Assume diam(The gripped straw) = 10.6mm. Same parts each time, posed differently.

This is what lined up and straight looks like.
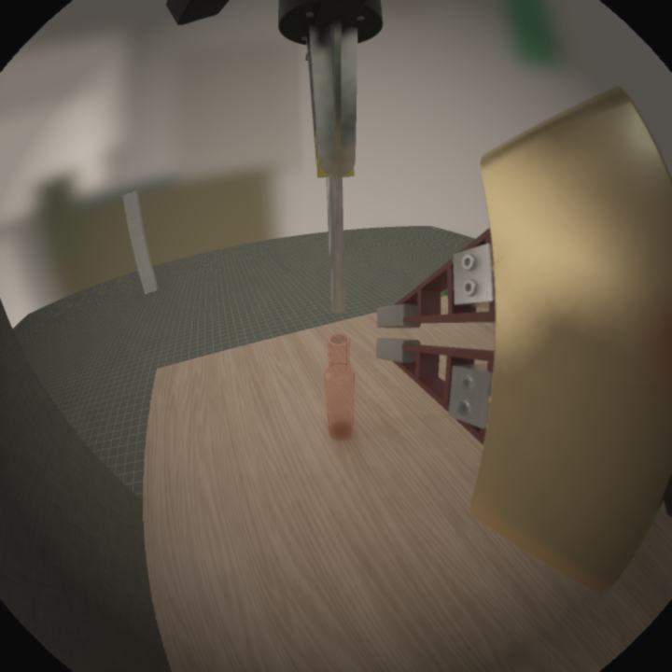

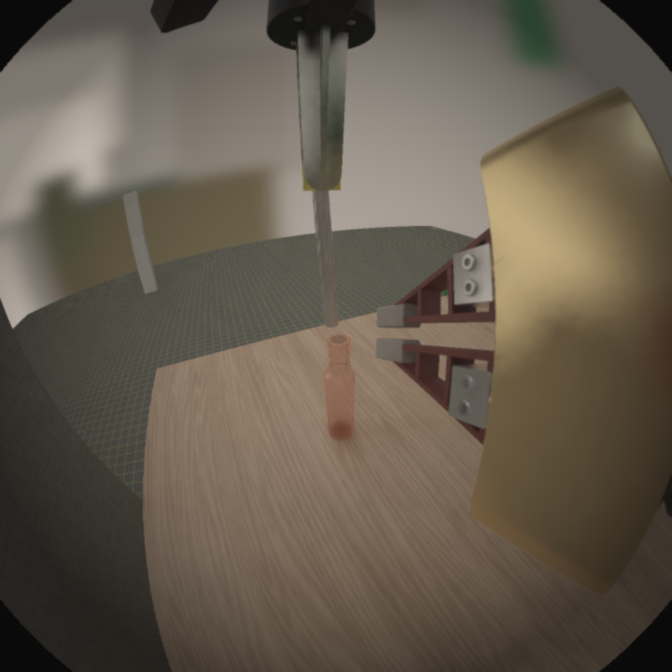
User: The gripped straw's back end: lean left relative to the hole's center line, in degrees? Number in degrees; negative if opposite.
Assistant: 2
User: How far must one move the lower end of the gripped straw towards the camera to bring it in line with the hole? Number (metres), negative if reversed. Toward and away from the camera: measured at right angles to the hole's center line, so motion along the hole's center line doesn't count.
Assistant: -0.005
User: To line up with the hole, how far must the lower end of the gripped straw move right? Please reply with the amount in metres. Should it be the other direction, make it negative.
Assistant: 0.005
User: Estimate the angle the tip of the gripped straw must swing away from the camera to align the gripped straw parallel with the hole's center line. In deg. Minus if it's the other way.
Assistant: -1
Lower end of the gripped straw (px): [331, 324]
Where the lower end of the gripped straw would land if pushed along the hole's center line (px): [332, 342]
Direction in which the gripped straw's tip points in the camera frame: [0.07, 0.83, 0.55]
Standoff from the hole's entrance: 0.017 m

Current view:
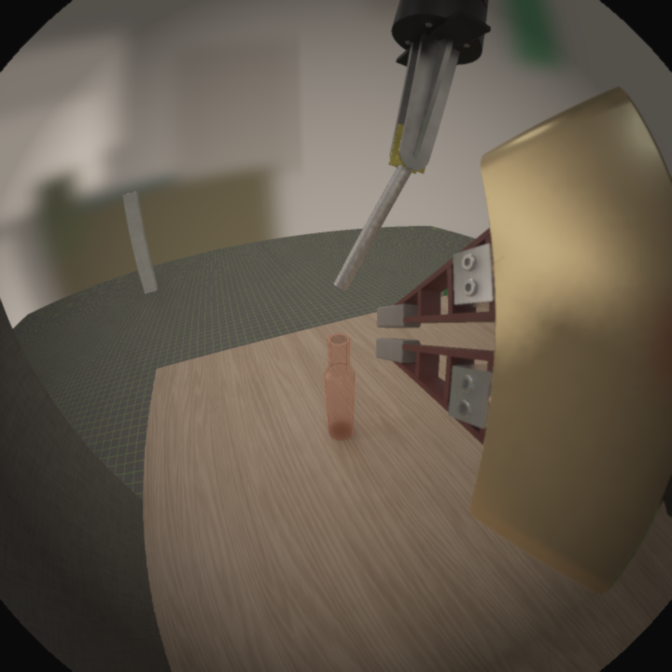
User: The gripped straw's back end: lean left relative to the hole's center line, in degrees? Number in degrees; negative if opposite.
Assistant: -28
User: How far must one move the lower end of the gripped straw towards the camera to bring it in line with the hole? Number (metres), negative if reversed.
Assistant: -0.001
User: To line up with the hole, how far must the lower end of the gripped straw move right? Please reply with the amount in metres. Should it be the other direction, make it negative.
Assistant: -0.002
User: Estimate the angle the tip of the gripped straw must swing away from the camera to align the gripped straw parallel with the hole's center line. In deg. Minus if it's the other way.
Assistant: 7
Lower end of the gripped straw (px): [340, 286]
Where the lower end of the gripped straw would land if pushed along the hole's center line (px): [341, 339]
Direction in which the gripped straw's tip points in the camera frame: [-0.45, 0.80, 0.39]
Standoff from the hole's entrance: 0.046 m
